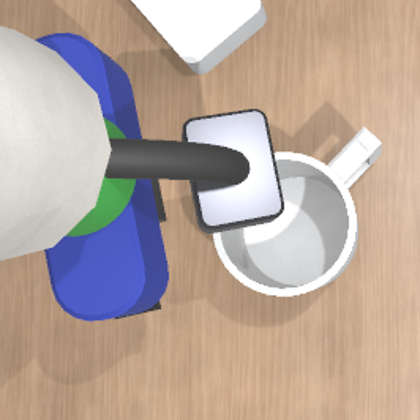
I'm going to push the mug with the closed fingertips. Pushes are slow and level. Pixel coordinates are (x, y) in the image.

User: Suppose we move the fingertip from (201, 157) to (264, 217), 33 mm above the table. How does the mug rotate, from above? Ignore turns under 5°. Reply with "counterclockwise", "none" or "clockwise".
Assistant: counterclockwise
